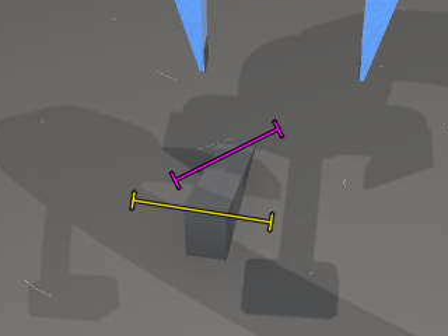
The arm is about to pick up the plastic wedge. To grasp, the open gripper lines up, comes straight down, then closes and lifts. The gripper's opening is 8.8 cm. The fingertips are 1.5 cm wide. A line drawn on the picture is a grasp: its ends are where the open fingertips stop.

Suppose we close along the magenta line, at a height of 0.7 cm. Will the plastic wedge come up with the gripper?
No.
